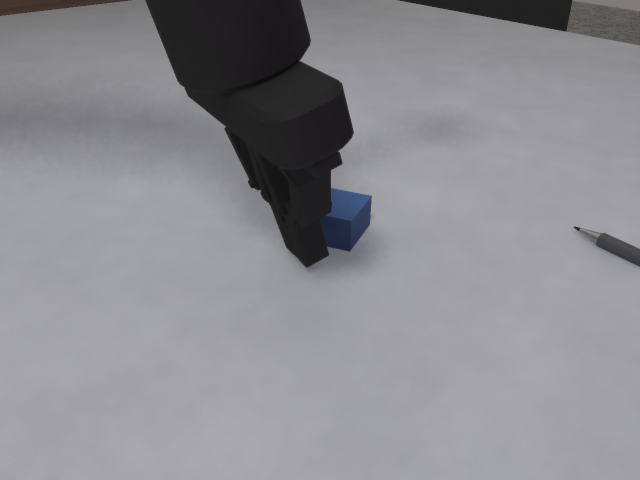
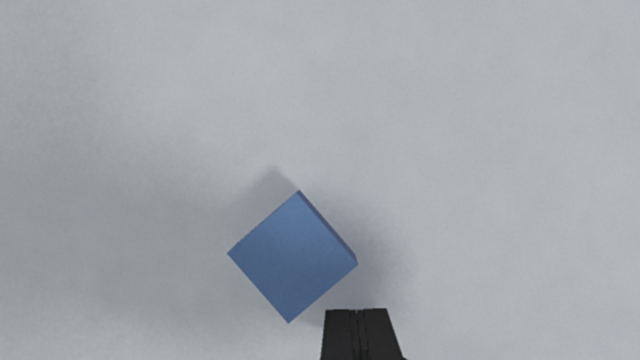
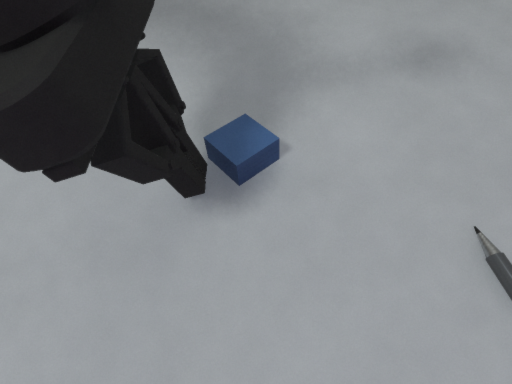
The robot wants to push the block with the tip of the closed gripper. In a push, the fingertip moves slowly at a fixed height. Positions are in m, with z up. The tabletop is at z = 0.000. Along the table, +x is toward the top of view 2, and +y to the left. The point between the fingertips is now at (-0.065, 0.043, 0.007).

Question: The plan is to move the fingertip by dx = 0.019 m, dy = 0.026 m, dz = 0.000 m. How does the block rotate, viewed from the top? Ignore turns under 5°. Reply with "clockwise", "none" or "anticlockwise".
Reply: clockwise

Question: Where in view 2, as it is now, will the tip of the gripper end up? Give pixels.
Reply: (289, 274)

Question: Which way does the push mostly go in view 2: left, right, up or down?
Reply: left

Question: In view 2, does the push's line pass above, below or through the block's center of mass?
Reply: Below it

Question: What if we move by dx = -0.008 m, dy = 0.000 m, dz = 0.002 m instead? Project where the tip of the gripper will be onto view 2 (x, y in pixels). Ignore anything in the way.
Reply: (356, 346)
